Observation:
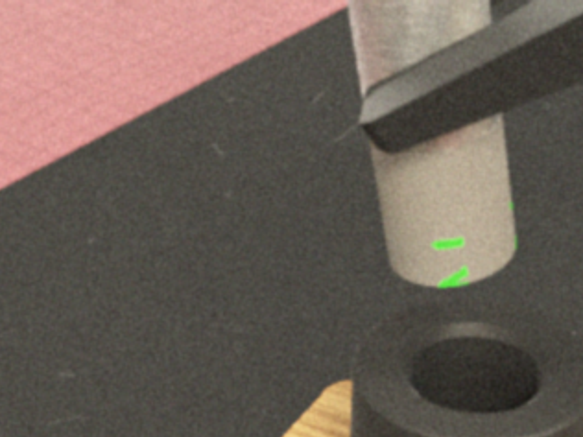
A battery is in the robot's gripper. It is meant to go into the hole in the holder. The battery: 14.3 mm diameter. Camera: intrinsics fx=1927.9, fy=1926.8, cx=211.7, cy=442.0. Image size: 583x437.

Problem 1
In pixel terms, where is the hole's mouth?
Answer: (475, 366)
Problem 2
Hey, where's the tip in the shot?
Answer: (452, 252)
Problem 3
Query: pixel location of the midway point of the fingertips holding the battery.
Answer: (380, 72)
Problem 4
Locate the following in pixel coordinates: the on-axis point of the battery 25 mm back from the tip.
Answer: (425, 55)
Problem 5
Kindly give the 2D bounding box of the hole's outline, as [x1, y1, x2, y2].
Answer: [408, 328, 543, 406]
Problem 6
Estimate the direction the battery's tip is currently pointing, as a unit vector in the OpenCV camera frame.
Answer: [0.19, 0.77, 0.61]
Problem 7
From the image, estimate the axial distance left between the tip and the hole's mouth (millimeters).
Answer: 11.5 mm
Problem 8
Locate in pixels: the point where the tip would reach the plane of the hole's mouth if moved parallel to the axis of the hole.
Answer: (446, 336)
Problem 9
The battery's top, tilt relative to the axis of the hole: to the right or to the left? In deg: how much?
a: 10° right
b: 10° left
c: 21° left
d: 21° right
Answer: b
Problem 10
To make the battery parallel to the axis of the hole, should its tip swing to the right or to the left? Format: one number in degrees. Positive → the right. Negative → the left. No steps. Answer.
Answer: -10
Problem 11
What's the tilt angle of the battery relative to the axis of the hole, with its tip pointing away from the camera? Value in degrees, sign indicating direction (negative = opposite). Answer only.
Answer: 2
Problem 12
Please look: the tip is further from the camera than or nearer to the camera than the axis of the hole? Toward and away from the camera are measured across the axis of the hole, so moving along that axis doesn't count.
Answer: further
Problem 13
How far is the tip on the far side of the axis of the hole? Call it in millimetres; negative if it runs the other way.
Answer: 5.7
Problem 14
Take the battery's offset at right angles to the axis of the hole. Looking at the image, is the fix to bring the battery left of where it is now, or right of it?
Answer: The fix is to bring it right.
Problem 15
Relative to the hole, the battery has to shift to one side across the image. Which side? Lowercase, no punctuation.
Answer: right
